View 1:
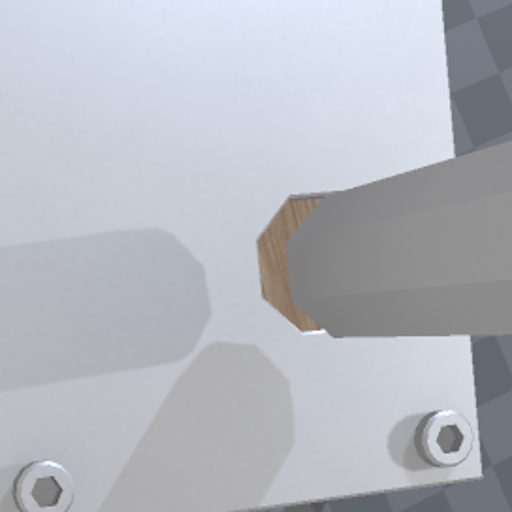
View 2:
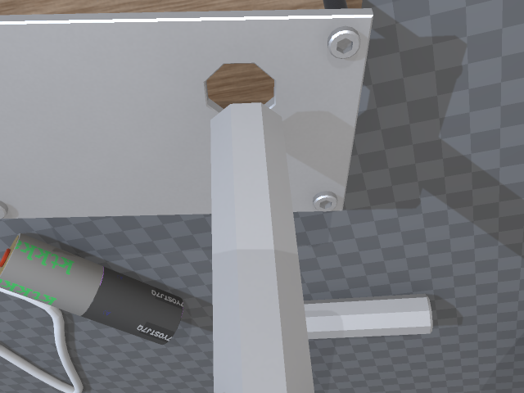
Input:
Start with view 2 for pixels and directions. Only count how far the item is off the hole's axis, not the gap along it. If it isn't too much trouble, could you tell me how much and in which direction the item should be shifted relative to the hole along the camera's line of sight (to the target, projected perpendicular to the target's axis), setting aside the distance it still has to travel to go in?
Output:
1.6 mm toward the camera
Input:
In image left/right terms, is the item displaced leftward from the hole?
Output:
No
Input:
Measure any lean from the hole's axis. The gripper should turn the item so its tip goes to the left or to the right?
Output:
So the tip goes to the right.
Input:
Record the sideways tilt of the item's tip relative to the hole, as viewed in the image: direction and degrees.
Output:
Left, 3°
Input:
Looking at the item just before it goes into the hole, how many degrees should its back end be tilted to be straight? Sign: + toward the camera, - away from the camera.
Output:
+7°
